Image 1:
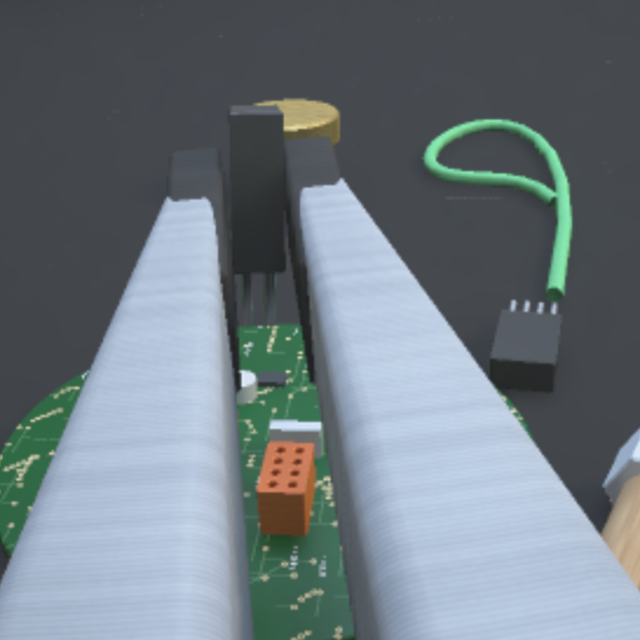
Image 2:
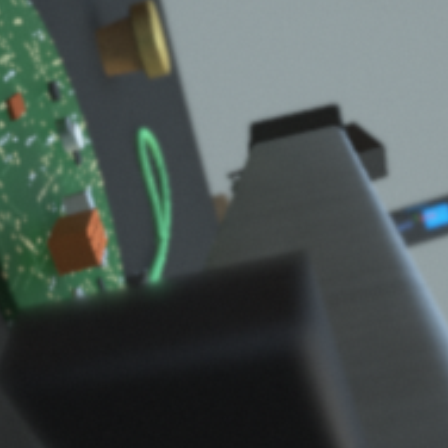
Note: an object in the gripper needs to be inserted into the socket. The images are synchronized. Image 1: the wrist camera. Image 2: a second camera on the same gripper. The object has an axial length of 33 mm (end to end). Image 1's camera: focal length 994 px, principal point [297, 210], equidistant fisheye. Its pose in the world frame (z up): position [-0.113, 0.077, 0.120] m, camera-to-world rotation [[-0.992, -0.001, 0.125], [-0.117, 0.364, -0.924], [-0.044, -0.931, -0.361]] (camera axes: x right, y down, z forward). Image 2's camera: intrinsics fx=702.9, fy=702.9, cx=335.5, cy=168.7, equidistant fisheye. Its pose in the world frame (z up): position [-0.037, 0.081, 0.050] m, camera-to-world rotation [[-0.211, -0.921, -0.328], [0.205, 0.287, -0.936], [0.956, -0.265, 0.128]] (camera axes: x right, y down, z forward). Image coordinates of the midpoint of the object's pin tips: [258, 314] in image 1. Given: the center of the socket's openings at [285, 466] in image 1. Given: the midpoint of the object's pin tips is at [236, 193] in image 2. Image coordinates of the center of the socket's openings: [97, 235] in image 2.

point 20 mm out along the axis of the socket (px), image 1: [280, 371]
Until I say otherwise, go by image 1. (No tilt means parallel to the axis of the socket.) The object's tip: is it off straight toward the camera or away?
Toward, by 11°.
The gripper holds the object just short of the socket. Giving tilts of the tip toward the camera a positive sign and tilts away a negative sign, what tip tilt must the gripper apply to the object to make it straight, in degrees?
-11°
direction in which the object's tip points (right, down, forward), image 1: [0.01, 0.98, 0.17]
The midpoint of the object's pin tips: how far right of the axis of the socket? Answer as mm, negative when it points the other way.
-2.9
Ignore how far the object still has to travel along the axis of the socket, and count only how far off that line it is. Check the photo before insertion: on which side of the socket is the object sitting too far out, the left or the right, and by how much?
The left, 2.9 mm
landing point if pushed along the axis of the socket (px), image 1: [270, 480]
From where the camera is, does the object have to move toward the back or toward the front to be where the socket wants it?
back
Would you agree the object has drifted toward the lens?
Yes
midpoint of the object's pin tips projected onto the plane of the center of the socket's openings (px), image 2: [92, 233]
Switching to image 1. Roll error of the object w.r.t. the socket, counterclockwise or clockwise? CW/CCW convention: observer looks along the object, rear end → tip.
counterclockwise
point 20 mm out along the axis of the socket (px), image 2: [181, 212]
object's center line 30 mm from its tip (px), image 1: [255, 128]
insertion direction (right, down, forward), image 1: [0.04, 0.93, 0.36]
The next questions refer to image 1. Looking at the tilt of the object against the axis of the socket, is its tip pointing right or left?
left
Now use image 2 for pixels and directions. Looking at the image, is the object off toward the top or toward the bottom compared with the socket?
It's off toward the top of the image.
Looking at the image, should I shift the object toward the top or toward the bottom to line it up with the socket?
Shift it toward the bottom of the image.
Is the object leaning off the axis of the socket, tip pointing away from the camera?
no
